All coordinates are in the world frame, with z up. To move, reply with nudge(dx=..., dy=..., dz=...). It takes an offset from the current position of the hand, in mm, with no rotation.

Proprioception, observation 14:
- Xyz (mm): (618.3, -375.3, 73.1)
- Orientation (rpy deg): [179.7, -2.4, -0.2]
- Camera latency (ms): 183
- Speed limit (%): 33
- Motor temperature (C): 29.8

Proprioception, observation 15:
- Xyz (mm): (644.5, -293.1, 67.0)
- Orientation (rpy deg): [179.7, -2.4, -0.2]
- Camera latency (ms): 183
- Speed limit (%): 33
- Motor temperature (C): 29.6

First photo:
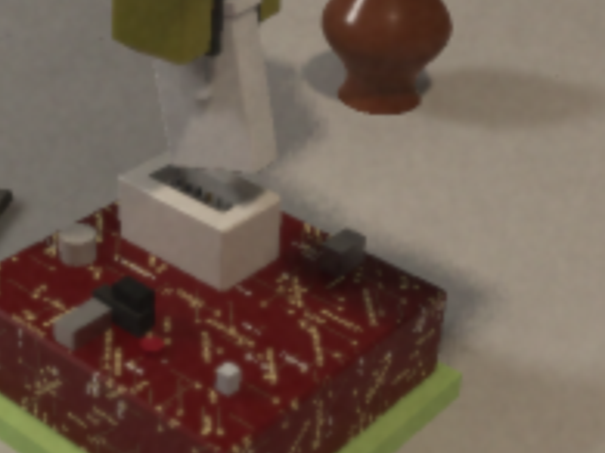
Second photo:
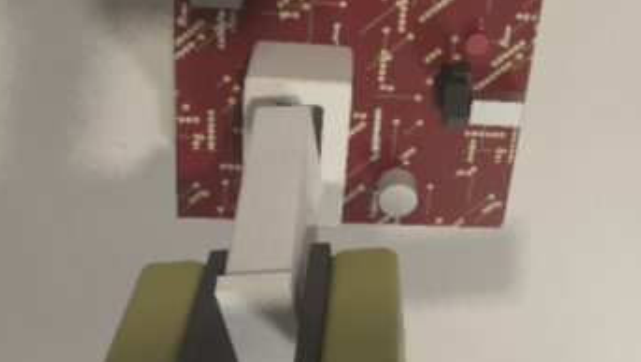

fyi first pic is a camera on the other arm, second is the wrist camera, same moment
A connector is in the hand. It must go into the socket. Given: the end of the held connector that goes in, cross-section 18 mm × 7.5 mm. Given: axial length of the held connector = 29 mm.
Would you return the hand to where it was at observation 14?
nudge(dx=-26.2, dy=-82.2, dz=6.1)
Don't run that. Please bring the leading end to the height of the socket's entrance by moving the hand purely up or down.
nudge(dx=0.0, dy=0.0, dz=-6.9)
